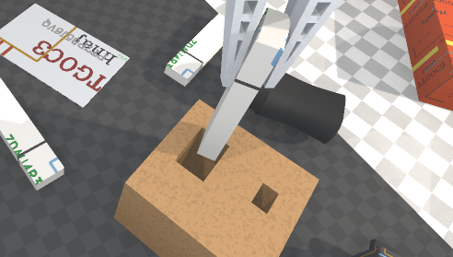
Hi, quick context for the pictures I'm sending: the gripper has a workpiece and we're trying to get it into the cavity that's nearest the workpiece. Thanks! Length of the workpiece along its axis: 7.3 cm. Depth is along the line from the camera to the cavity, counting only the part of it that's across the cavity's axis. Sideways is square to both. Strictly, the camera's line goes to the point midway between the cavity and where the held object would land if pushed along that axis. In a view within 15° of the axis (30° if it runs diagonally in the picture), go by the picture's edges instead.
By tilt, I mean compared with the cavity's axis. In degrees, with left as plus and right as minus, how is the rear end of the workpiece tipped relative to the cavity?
+2°

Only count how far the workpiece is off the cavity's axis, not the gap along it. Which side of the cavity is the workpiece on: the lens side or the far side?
the far side

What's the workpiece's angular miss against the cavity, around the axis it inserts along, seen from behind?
14 degrees counterclockwise

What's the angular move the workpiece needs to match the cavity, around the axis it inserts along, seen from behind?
14 degrees clockwise

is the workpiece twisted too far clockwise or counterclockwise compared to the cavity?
counterclockwise

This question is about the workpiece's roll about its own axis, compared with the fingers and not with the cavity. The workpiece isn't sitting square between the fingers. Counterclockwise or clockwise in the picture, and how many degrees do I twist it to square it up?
Counterclockwise, 24°
